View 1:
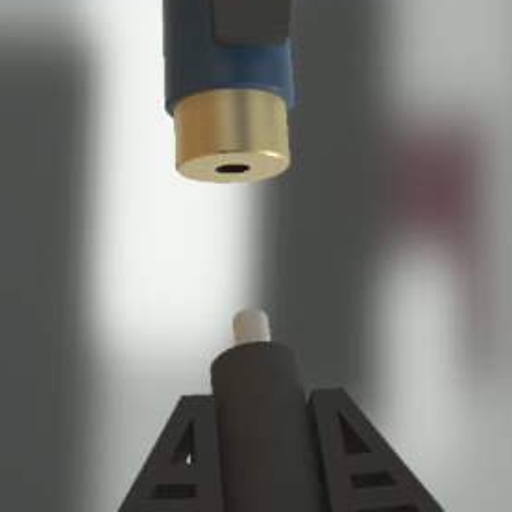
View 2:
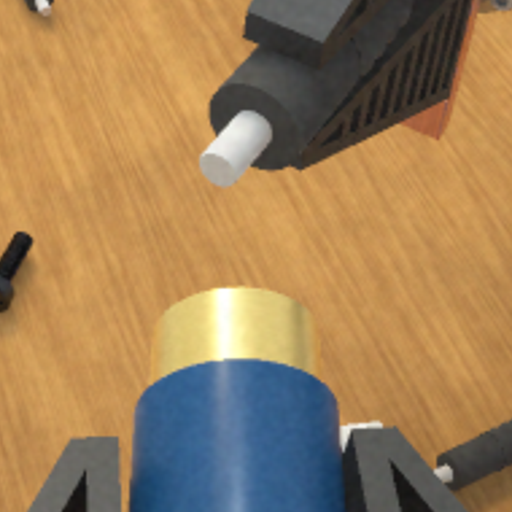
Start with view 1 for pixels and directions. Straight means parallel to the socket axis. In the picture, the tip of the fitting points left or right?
left

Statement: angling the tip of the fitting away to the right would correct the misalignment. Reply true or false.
true

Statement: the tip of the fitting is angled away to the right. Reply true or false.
false

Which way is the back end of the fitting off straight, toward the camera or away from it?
Toward the camera, by 31°.

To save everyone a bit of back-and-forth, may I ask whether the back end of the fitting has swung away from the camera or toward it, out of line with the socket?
Toward

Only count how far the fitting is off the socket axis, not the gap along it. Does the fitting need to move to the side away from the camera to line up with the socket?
No

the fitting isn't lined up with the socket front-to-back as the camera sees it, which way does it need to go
forward, toward the camera

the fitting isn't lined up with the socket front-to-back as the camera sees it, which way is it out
back, away from the camera

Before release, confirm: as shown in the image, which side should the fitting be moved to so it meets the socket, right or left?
Left
